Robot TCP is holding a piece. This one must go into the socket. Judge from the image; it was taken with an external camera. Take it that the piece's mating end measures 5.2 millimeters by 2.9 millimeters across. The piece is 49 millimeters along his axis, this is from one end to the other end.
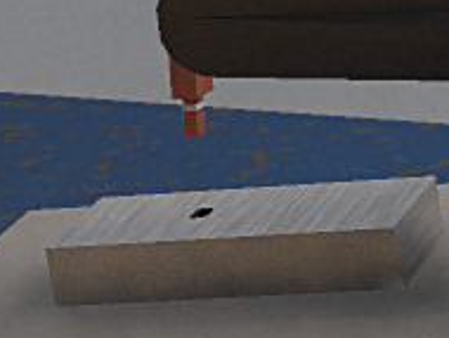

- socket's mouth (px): [201, 213]
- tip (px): [195, 134]
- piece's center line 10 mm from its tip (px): [192, 87]
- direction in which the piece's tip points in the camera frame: [0.06, 0.98, 0.16]
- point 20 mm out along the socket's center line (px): [185, 123]
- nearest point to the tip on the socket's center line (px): [186, 128]
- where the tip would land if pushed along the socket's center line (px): [211, 219]
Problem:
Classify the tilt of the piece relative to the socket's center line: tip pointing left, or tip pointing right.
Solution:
left
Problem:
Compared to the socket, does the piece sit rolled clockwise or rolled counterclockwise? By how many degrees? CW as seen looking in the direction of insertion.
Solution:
Hard to tell from this view: probably between 32° clockwise and 12° counterclockwise. I'd look again from closer, or from another side.
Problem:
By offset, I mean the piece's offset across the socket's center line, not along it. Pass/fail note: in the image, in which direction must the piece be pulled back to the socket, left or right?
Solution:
Left
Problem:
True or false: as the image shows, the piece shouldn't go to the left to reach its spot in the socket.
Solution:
False
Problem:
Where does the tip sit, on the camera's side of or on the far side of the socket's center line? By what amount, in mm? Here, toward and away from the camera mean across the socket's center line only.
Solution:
5.9 mm to the camera's side
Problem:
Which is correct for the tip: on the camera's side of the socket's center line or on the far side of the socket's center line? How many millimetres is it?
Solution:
5.9 mm to the camera's side
